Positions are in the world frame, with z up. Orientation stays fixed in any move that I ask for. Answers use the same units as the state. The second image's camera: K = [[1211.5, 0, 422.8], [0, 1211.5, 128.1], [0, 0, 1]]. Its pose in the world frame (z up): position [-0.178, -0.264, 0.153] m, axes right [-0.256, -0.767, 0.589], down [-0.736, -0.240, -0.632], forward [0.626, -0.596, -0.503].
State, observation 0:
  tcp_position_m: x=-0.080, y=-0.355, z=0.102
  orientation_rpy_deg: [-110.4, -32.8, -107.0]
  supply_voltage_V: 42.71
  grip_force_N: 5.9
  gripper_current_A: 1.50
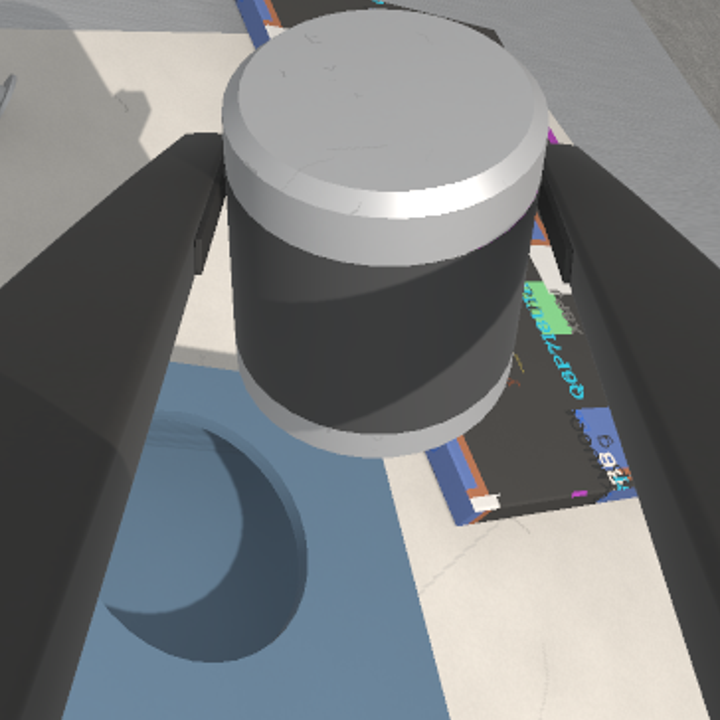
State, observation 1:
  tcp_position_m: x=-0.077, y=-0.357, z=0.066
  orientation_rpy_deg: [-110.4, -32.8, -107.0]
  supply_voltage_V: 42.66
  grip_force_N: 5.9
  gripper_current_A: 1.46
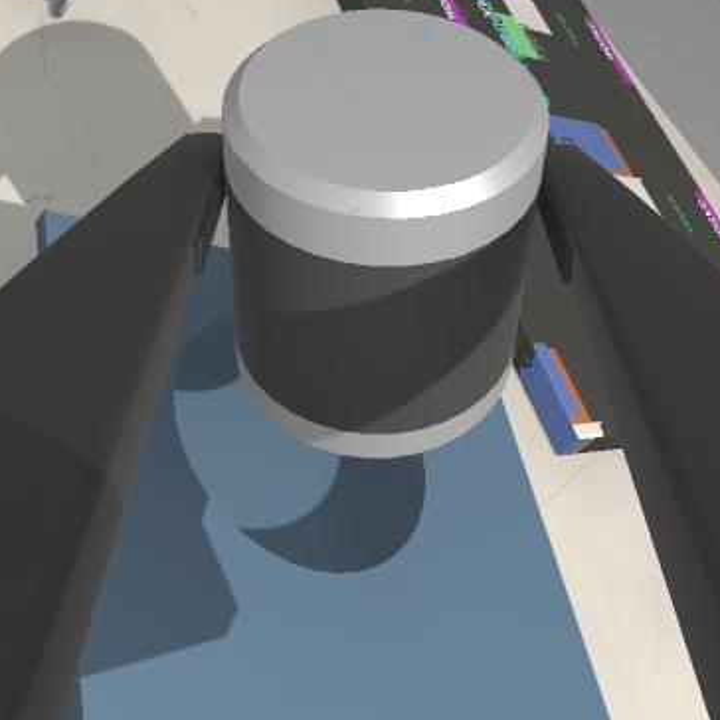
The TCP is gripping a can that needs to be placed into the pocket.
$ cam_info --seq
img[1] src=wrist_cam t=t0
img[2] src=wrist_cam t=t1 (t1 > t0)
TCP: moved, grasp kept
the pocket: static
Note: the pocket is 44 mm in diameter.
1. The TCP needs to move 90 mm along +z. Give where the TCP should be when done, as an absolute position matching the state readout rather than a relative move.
x=-0.077, y=-0.357, z=0.156
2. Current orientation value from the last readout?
[-110.4, -32.8, -107.0]
